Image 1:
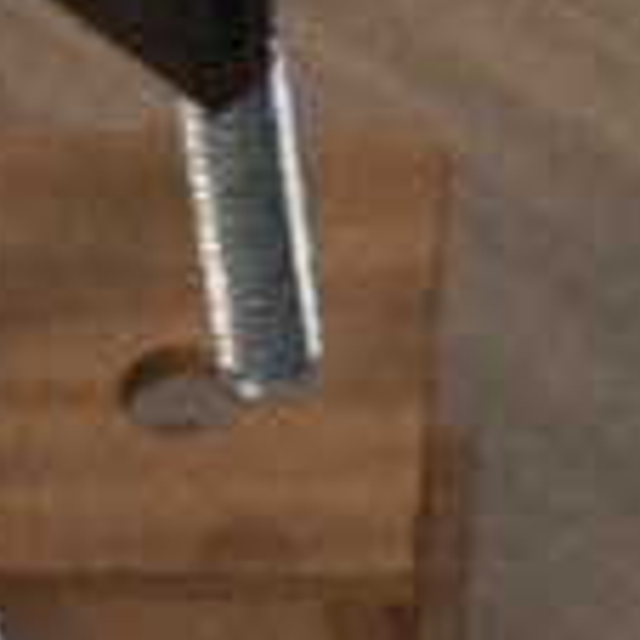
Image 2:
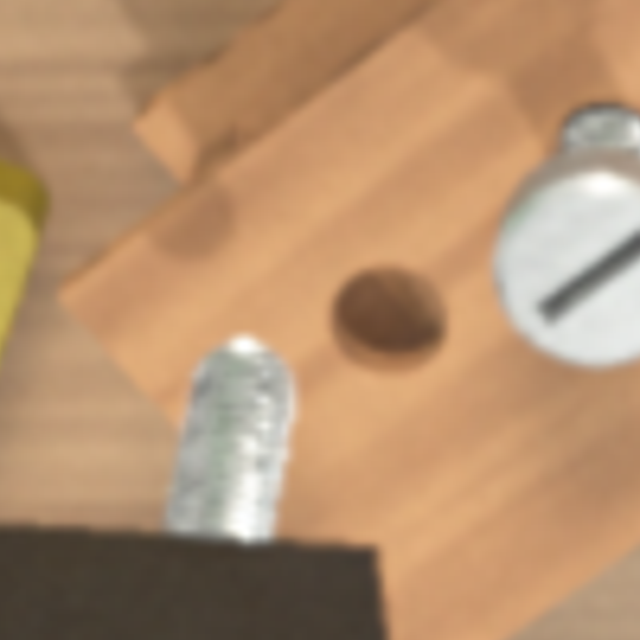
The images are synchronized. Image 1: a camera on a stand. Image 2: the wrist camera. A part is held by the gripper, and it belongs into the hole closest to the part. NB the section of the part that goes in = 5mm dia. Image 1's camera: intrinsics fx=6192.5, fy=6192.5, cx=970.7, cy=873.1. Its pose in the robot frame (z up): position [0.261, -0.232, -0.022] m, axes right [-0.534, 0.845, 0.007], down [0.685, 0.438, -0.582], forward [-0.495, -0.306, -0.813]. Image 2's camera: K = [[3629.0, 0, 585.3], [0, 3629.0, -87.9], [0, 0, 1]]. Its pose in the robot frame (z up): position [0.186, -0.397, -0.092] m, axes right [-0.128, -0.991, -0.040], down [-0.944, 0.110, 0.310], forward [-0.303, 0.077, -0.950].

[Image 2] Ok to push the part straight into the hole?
Not yet. Tilt the part's tail end 3.0° left, pivoting on its leading end. Shift the part 6.2 mm right and 2.0 mm to the near side. Then guide it straight in.
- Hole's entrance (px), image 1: (178, 390)
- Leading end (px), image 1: (267, 362)
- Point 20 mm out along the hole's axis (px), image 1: (137, 117)
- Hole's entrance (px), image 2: (389, 320)
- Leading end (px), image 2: (243, 383)
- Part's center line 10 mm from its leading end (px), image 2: (225, 484)
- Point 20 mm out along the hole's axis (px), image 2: (348, 505)
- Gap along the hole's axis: 6.7 mm
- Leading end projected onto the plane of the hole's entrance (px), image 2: (260, 326)
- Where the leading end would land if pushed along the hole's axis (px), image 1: (279, 450)
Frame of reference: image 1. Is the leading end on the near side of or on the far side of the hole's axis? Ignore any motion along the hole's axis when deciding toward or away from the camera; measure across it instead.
Near side
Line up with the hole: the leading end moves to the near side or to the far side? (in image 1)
Far side
